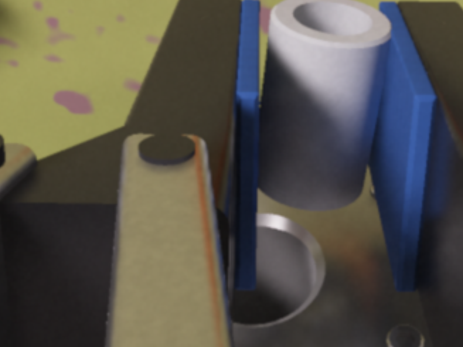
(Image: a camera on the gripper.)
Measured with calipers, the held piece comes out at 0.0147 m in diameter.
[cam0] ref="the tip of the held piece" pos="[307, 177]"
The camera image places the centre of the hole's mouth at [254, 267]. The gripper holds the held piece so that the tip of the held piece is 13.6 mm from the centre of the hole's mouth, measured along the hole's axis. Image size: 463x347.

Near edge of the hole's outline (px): [256, 319]
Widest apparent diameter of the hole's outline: 123 px
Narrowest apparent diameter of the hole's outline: 98 px
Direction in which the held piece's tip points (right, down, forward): [-0.11, 0.87, 0.47]
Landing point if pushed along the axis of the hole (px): [310, 243]

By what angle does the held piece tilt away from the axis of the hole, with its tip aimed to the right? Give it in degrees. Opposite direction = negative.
-10

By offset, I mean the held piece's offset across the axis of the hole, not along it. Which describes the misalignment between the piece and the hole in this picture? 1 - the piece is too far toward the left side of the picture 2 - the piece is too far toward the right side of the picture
2

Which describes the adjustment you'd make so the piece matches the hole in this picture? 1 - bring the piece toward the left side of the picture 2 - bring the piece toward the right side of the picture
1

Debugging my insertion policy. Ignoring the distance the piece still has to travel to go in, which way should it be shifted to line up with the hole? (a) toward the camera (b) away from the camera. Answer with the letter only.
a

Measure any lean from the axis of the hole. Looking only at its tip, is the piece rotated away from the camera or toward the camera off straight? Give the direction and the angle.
Toward the camera, 13°

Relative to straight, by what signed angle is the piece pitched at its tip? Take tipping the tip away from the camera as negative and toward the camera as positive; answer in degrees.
+13°
